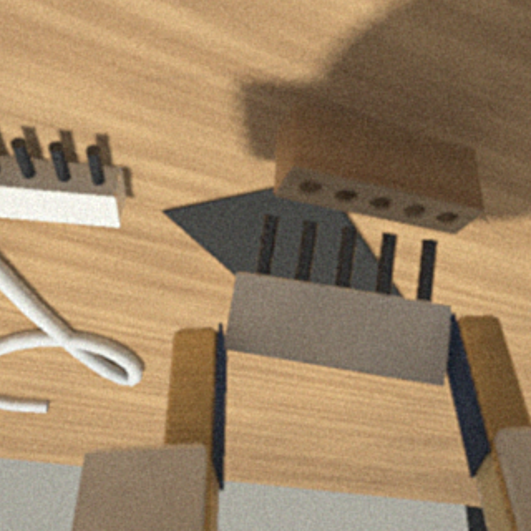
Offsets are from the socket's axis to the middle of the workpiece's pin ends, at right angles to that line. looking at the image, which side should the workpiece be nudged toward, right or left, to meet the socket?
right
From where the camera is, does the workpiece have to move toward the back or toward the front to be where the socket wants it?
back
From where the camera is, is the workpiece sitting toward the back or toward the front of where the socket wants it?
front
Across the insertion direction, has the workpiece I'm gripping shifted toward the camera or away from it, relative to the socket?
It has shifted toward the camera.
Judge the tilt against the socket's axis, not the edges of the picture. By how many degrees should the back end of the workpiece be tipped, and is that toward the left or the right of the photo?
10°, toward the right.
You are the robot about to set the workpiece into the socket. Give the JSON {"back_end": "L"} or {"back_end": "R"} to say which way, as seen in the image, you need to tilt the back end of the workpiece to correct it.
{"back_end": "R"}
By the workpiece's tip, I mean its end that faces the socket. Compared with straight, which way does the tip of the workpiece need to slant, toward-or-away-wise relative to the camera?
Away from the camera
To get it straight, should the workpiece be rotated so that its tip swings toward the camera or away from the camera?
Away from the camera
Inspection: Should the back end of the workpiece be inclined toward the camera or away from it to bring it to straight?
The back end should be inclined 18° toward the camera.
